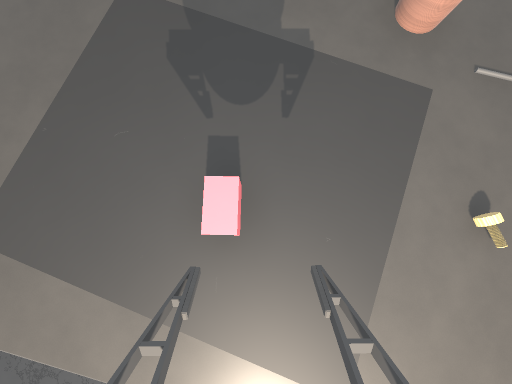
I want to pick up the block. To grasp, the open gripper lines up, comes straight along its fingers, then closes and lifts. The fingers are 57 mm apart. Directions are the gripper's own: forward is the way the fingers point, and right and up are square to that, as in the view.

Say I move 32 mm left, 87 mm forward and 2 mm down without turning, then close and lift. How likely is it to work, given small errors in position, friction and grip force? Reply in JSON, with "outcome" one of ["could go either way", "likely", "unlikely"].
{"outcome": "likely"}
